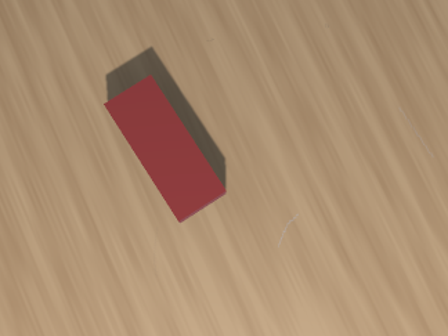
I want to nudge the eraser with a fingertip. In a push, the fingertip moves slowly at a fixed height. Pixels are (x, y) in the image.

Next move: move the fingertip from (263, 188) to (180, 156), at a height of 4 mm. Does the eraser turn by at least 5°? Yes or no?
Yes
